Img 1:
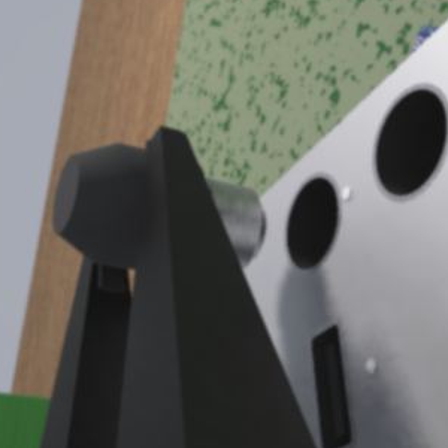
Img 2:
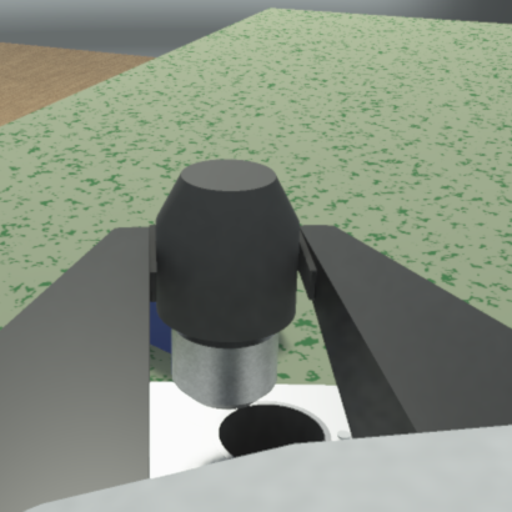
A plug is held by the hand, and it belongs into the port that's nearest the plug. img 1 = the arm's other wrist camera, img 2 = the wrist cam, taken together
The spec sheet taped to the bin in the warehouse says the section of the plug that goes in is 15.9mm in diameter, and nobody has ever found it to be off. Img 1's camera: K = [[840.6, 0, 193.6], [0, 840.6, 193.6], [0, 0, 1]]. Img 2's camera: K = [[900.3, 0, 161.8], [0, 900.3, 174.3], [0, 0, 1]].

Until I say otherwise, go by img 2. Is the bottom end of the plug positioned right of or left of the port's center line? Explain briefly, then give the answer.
Tip at (224, 389), port at (271, 434)
Gap along the axis ≈ 8.1 mm
Pushed straight in, it lands at (223, 433)
Its miss has a component of 48.1 px left
Scale that way ≈ 6.48 px/mm
Offset = 48.1 / 6.48 = 7.4 mm
Answer: left
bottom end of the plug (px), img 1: (250, 233)
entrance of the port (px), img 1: (311, 223)
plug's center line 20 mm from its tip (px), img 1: (148, 211)
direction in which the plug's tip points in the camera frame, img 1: [0.90, 0.20, 0.39]
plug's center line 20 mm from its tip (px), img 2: (226, 269)
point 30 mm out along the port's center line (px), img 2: (278, 258)
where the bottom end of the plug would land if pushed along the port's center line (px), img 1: (289, 241)
